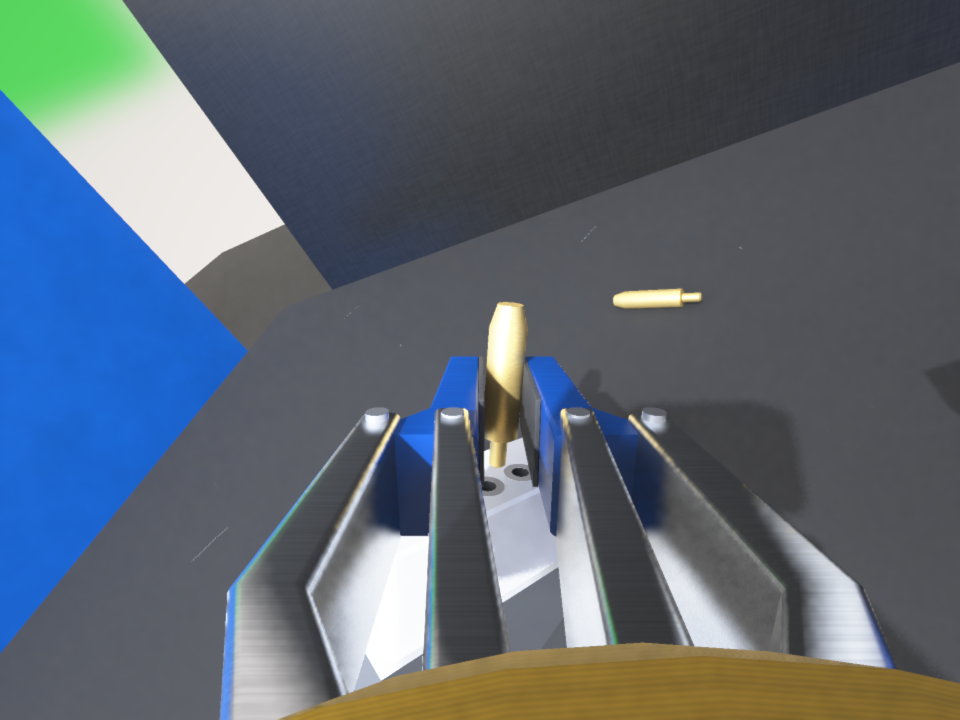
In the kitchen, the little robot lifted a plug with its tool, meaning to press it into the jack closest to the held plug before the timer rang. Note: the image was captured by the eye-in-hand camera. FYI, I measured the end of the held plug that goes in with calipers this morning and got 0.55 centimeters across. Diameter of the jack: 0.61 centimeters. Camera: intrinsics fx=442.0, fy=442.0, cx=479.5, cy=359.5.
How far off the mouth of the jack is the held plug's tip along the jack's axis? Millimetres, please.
7.6 mm
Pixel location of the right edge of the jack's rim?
(496, 486)
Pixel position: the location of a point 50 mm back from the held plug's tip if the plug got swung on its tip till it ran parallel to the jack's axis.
(503, 312)
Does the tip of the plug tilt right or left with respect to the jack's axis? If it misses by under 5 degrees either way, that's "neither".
neither
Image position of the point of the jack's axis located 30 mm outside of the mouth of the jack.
(490, 401)
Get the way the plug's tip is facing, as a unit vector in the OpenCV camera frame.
[-0.06, 0.95, 0.30]
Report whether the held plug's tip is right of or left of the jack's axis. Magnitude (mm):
Right, 3.0 mm
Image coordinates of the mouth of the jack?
(487, 486)
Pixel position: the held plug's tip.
(496, 465)
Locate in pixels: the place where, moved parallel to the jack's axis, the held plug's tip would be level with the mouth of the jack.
(496, 485)
